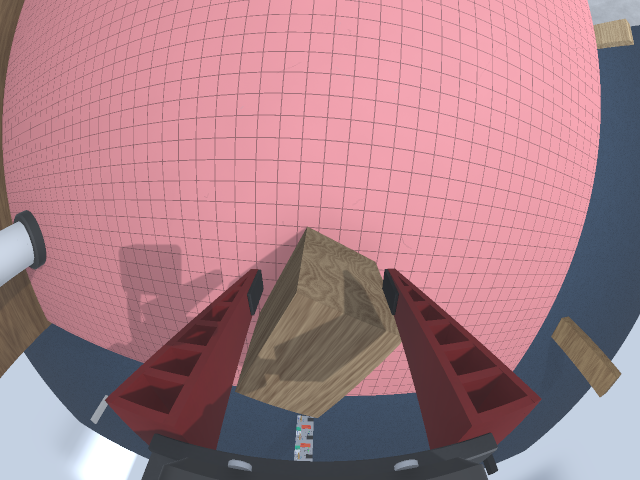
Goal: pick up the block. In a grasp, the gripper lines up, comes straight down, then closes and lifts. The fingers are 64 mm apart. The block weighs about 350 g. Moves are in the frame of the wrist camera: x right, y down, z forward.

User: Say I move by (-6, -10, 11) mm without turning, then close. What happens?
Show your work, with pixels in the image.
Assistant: Open fingertips: (257, 258) and (369, 258)
Their height above the table: 59 mm
Way in: clear.
The fingers overlap it by 32 mm from their tips.
They meet a corner or a slope.
That's too steep for friction to hold.
Answer: It slips out as the fingers close.
